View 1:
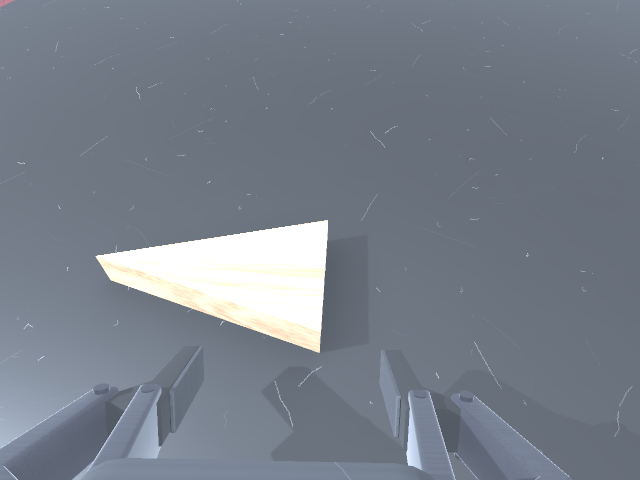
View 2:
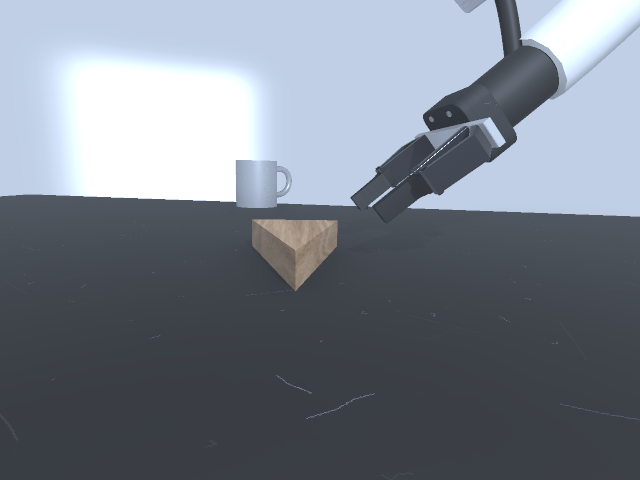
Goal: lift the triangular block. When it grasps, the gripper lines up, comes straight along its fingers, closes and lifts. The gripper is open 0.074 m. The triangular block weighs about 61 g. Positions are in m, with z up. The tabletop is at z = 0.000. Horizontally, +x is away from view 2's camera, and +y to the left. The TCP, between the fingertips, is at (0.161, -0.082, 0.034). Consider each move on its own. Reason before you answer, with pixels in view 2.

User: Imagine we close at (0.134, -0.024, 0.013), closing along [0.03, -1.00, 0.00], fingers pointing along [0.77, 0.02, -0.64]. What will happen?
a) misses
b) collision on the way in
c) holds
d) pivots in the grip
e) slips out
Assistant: Open fingertips: (244, 237) and (340, 238)
Their height above the table: 0.013 m
Way in: clear.
The fingers overlap it by 0.024 m from their tips.
Width at the pads: 0.054 m
Once gripped, the pads press on it about 15° from head-on.
Weight: about 61 g
Center of mass: (295, 242)
The pads can hold that.
Answer: c

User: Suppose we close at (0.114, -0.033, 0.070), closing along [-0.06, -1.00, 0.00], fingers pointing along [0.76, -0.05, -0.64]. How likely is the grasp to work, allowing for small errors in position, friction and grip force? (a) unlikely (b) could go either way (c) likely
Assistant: Open fingertips: (252, 160) and (358, 162)
Their height above the table: 0.070 m
Way in: clear.
Between the pads: nothing. They close 0.055 m to the side of it.
Answer: a

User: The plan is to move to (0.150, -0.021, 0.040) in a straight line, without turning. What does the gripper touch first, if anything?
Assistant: Path of the gripper's tip: (366, 208) to (290, 200)
Height above the table: 0.034 m to 0.040 m
Nothing is in the way.
Answer: Nothing
